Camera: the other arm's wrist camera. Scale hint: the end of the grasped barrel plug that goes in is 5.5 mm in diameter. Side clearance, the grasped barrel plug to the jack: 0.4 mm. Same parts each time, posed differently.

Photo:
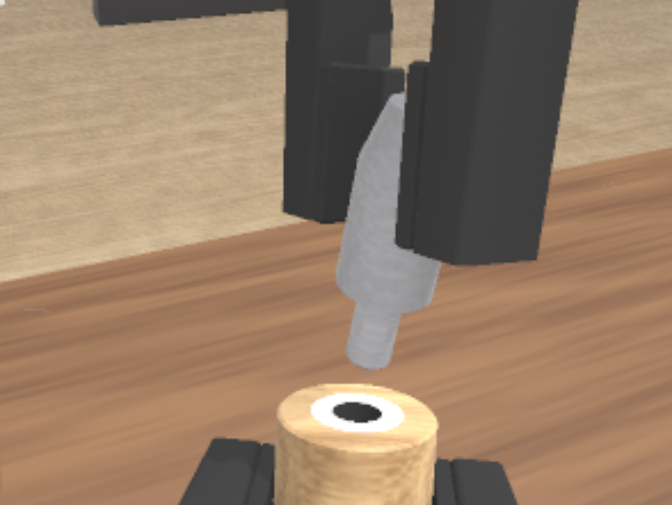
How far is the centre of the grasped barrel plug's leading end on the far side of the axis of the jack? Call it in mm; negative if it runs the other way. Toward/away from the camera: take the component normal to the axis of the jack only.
-1
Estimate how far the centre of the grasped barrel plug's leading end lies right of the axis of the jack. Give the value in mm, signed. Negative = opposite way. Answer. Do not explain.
+1
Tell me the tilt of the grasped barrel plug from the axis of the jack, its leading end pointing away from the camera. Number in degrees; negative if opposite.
+16.9
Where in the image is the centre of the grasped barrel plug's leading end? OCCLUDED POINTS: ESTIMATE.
(366, 360)
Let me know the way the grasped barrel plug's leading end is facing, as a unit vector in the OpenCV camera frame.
[-0.14, 0.90, 0.42]
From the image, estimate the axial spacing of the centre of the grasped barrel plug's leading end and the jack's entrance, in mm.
7

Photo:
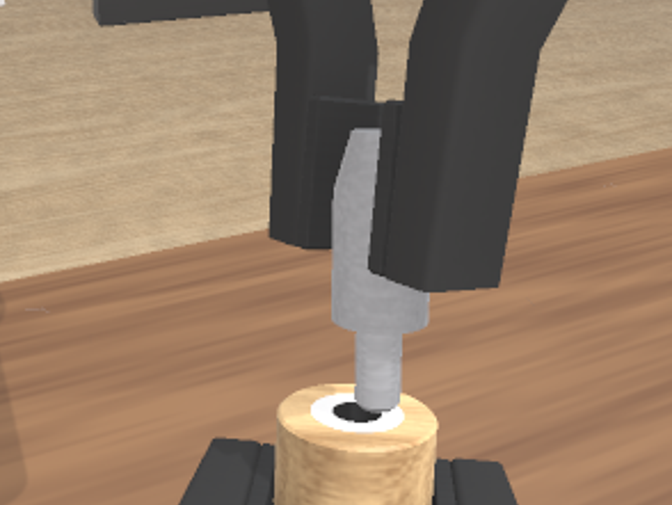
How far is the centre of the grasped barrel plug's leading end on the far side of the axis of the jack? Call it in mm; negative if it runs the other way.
-3
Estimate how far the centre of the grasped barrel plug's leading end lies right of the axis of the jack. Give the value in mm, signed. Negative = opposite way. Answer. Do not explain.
+2
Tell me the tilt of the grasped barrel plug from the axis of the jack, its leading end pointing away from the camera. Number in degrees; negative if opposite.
+1.4
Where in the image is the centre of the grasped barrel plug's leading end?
(377, 406)
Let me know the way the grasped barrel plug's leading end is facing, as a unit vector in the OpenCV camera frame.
[-0.01, 0.99, 0.15]
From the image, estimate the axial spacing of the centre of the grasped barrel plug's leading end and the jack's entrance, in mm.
2

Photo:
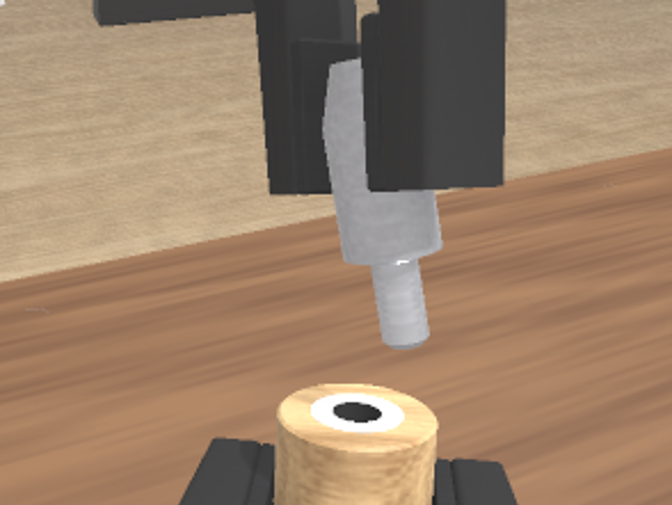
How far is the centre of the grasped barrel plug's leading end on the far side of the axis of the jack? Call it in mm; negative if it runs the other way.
-5
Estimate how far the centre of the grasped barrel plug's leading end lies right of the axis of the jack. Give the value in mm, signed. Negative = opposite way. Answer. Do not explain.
+6
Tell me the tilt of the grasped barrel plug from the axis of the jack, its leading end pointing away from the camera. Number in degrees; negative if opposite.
-0.6
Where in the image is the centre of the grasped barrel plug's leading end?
(406, 344)
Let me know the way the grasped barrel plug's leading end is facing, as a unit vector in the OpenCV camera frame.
[0.16, 0.98, 0.09]
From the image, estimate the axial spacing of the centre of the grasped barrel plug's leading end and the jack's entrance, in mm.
11

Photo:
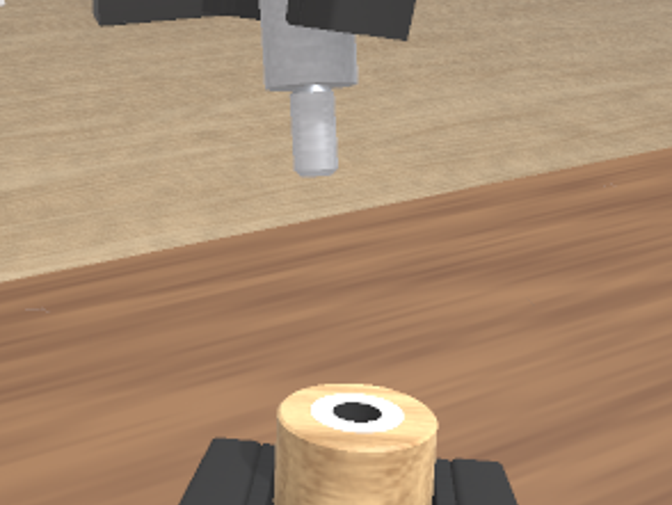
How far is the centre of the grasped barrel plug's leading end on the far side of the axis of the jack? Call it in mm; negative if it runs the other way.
+2
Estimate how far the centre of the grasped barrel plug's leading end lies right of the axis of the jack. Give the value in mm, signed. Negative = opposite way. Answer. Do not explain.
-7
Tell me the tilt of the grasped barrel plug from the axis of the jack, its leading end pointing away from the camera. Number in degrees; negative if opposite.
-4.1
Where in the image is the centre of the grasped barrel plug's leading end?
(316, 175)
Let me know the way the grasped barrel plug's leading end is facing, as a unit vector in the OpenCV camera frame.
[0.06, 1.00, 0.05]
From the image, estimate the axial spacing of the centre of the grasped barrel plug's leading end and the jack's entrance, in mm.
29

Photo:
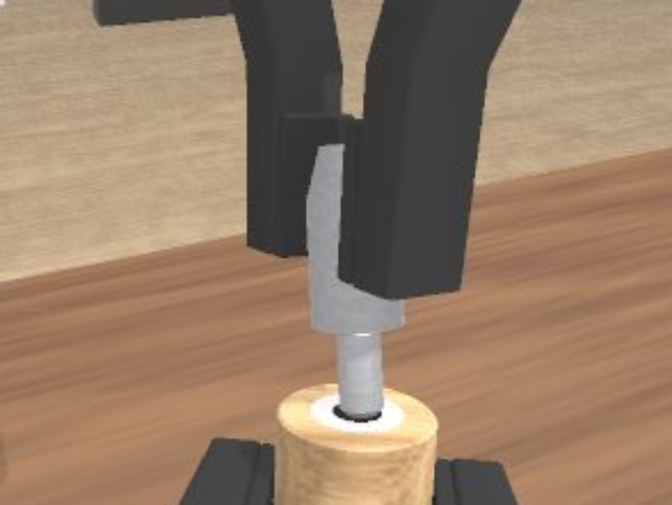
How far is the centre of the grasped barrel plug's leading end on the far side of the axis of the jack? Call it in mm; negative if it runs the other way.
-1
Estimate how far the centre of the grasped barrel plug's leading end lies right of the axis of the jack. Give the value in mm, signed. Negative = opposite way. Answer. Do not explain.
+1
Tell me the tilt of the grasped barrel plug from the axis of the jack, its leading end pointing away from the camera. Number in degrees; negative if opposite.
-6.9
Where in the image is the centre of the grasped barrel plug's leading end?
(361, 413)
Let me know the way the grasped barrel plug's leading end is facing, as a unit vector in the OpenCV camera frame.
[0.05, 1.00, 0.00]
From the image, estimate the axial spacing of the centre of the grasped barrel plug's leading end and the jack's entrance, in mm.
0

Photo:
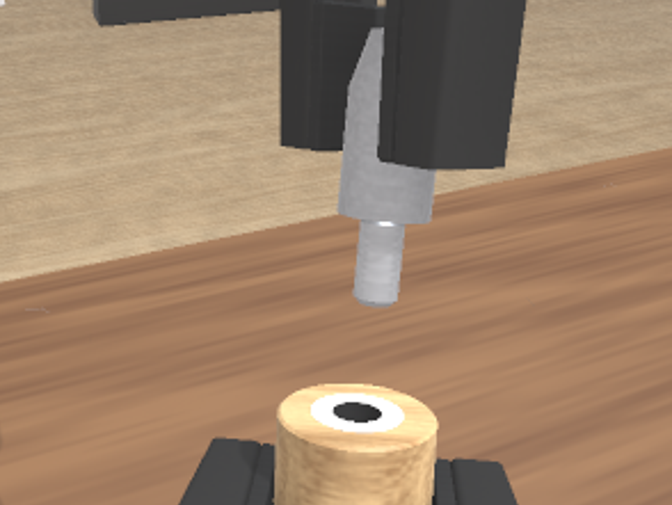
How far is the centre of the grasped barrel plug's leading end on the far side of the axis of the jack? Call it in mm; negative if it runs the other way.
+1
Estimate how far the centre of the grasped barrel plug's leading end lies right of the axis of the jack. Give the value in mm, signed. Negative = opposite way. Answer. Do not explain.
+1
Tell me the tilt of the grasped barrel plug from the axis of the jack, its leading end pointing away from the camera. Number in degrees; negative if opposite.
-1.8
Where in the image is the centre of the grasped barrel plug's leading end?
(374, 303)
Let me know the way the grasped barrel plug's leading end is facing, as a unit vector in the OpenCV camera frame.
[-0.09, 0.99, 0.10]
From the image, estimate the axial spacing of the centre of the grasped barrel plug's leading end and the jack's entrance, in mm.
14

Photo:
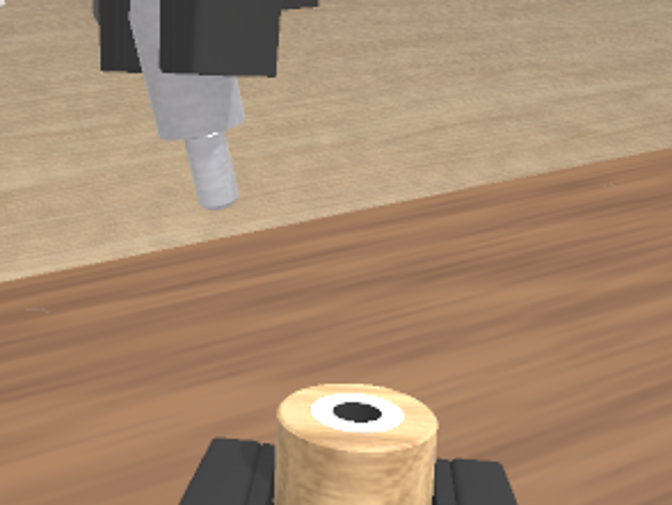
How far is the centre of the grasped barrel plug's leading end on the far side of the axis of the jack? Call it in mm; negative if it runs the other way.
+10
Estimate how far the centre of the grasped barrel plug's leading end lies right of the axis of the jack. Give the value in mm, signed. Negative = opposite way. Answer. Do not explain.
-19
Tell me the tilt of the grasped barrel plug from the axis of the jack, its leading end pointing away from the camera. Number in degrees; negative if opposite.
+10.5
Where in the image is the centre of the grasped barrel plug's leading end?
(220, 205)
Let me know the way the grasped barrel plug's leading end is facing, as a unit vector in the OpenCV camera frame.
[0.19, 0.93, 0.30]
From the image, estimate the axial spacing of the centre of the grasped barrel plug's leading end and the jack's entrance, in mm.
24
